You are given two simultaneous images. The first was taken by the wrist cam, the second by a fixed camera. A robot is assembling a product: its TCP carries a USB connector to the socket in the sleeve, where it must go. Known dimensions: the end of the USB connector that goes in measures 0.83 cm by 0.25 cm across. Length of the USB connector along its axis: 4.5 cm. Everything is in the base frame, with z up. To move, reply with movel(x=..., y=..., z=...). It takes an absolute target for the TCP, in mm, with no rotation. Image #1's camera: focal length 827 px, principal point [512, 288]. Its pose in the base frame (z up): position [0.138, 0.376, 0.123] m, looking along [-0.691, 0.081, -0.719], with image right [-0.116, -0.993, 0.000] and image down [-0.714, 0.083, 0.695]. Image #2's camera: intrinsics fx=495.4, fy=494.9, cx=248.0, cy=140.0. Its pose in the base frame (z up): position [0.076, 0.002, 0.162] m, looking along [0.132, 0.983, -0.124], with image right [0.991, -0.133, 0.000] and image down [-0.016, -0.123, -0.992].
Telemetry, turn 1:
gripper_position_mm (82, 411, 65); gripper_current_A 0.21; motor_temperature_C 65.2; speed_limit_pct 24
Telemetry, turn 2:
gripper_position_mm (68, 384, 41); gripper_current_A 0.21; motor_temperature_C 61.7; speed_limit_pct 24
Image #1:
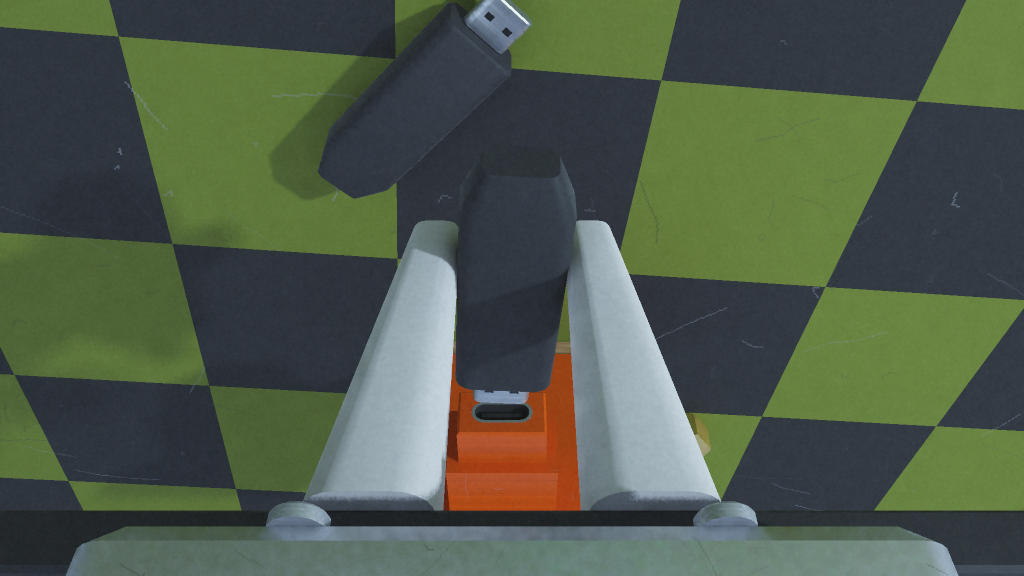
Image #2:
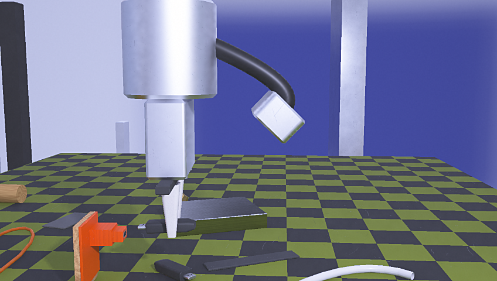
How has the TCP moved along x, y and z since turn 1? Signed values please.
(-14, -27, -24)

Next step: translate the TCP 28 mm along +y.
movel(x=68, y=412, z=41)
